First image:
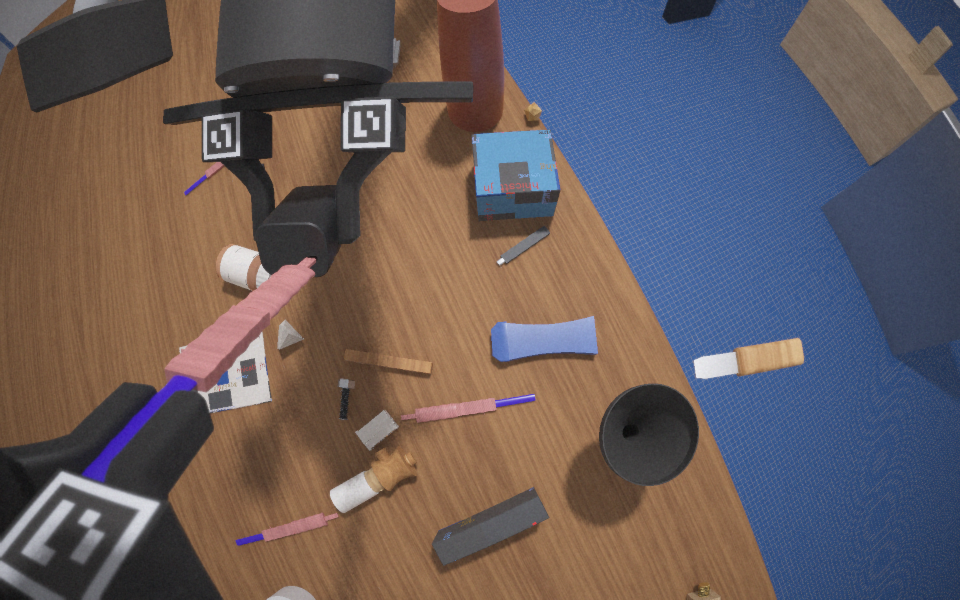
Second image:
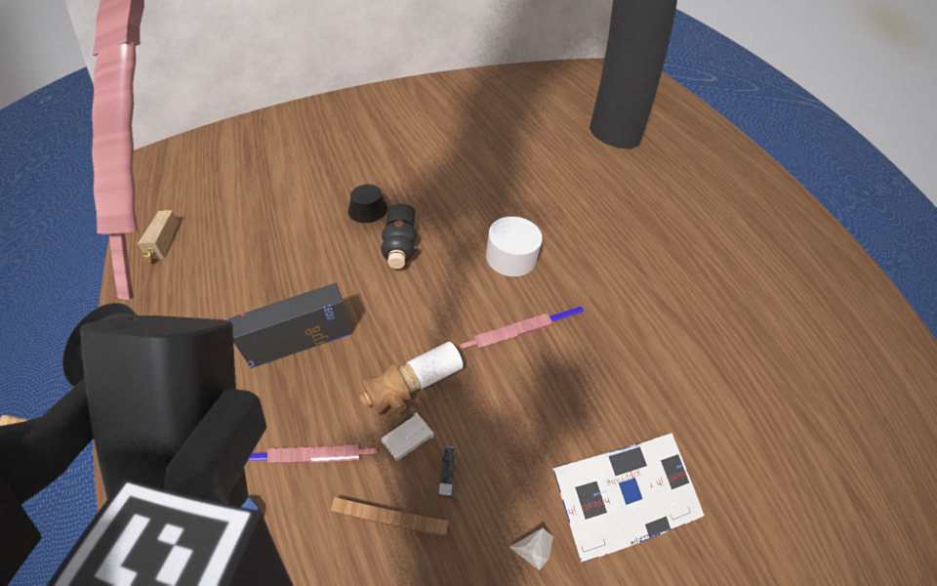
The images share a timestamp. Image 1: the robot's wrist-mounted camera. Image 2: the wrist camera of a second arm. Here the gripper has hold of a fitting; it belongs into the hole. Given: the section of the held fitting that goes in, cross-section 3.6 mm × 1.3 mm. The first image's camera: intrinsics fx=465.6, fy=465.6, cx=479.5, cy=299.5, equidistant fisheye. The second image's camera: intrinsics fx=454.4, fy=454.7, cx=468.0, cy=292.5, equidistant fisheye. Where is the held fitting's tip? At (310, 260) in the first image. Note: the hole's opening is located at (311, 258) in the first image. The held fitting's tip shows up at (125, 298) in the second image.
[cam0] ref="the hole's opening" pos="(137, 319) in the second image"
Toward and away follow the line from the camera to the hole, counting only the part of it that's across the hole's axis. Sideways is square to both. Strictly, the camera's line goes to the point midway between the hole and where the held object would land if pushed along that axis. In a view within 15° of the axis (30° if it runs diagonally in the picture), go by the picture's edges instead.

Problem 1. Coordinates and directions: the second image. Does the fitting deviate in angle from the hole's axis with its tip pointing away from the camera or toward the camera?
away
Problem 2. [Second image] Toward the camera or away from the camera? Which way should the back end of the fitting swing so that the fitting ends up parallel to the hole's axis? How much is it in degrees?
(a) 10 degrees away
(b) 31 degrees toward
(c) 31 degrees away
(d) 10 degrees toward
a
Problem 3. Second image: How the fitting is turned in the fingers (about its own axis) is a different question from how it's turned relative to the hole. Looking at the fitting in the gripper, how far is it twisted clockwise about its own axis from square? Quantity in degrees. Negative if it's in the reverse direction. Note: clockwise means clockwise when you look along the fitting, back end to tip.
6
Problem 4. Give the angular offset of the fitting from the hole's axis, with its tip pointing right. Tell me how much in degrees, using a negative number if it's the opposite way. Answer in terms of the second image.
9
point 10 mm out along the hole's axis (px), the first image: (302, 274)
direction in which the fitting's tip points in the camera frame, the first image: [0.00, -0.37, 0.93]
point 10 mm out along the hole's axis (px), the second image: (136, 263)
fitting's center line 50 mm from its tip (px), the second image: (119, 14)
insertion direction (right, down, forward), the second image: [-0.03, 1.00, 0.06]
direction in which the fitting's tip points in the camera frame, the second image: [-0.03, 0.96, 0.28]
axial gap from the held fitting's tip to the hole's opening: 4 mm
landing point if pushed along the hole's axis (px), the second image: (126, 320)
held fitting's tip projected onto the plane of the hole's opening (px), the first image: (314, 253)
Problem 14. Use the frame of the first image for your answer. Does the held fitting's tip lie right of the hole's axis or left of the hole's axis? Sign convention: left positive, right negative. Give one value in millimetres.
0
